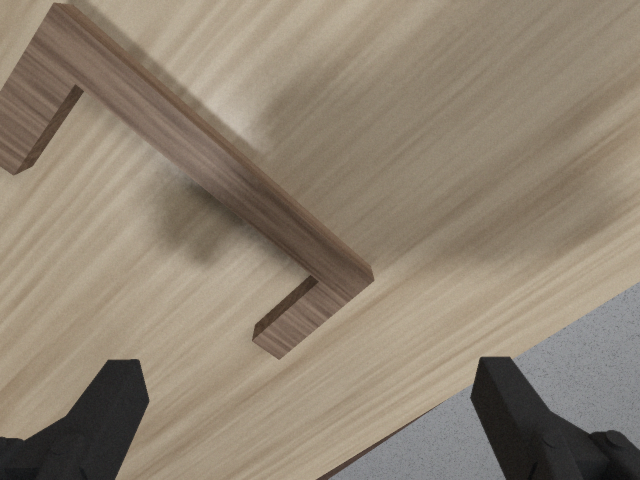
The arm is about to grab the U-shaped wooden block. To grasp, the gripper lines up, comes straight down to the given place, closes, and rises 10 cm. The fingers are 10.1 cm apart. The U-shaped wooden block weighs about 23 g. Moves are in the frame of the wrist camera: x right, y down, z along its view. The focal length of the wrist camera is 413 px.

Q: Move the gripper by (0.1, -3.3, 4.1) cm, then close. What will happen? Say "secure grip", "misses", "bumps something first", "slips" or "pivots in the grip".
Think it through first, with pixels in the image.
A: Open fingertips: (190, 265) and (439, 264)
Their height above the table: 0.6 cm
Way in: clear.
The fingers overlap it by 0.5 cm from their tips.
Width at the pads: 3.5 cm
Once gripped, the pads press on it about 20° from head-on.
Weight: about 23 g
Center of mass: (210, 194), 5.5 cm horizontally from the middle of where it's gripped
The pads can hold that.
Answer: secure grip
